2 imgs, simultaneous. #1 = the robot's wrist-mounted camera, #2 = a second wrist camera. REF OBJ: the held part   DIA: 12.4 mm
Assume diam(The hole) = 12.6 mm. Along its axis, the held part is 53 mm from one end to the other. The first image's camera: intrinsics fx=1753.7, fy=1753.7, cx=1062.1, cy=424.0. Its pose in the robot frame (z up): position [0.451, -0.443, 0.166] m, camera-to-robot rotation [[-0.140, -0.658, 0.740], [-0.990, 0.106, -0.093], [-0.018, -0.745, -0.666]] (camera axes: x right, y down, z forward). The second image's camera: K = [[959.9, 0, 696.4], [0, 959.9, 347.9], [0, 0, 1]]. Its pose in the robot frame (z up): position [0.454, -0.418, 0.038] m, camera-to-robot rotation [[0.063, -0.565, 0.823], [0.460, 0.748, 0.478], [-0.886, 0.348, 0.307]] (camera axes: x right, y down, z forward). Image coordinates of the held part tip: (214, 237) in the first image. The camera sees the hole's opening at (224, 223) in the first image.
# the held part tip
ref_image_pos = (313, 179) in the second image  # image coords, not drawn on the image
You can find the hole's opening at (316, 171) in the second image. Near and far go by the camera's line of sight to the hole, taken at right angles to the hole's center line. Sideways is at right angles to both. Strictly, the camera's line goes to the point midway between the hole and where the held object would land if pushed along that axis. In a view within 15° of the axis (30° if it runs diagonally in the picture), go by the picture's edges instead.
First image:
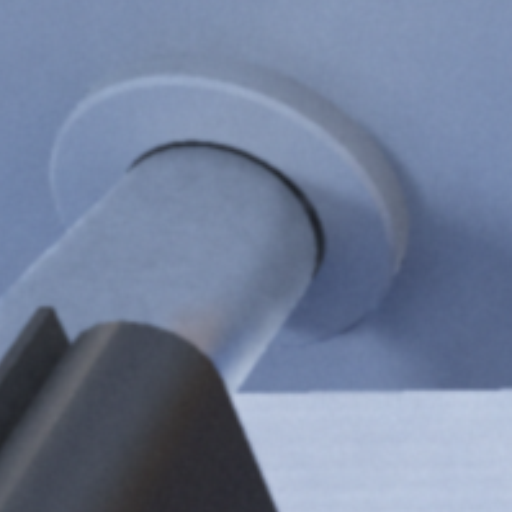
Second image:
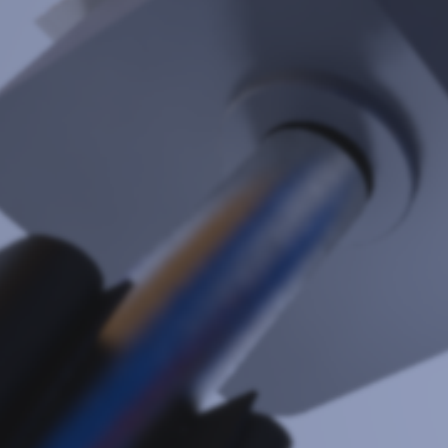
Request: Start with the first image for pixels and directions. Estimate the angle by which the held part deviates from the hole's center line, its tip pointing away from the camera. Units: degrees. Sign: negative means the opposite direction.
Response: 12
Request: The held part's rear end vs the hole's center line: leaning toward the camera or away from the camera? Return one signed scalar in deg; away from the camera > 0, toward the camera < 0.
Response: -12
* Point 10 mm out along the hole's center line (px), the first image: (165, 320)
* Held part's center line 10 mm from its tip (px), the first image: (156, 307)
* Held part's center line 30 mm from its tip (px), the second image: (143, 363)
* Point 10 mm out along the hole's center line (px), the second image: (288, 222)
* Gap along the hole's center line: 1 mm
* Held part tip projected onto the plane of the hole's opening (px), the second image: (317, 171)
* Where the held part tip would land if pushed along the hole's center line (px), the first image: (223, 224)
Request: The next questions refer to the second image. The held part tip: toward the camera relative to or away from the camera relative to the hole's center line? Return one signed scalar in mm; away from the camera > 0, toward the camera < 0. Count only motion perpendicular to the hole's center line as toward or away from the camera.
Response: 0
